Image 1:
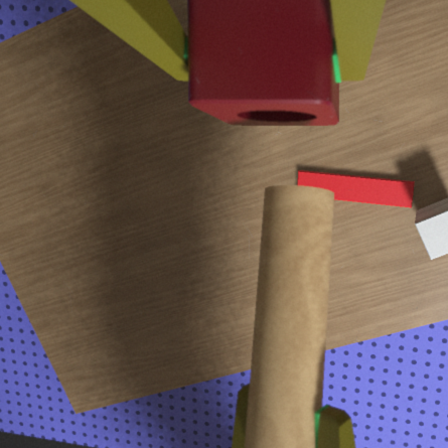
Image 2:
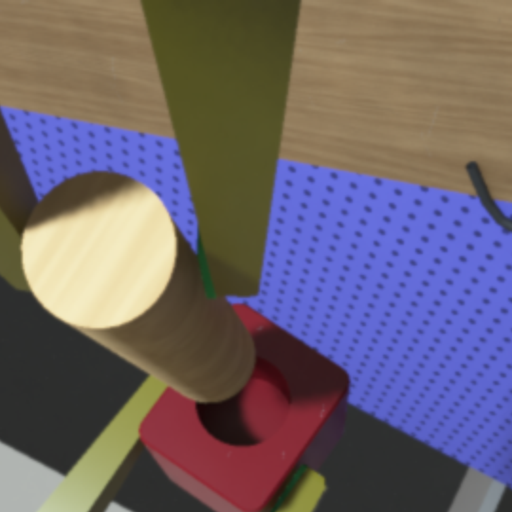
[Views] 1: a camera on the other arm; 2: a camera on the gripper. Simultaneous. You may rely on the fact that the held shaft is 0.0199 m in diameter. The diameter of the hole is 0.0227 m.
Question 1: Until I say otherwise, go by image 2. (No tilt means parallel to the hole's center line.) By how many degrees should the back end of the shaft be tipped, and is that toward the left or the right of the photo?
6°, toward the right.

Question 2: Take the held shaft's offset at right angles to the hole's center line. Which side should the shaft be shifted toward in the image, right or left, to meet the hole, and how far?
Right, 4.4 mm

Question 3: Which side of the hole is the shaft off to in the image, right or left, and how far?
Left, 4.4 mm

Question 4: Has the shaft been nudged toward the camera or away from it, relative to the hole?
Away from it

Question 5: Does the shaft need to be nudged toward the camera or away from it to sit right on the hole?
Toward it

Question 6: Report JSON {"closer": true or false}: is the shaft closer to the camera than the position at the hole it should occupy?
{"closer": false}

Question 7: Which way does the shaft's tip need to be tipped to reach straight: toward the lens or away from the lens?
Toward the lens, by 9°.

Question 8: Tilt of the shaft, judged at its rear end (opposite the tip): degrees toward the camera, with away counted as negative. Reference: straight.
9°
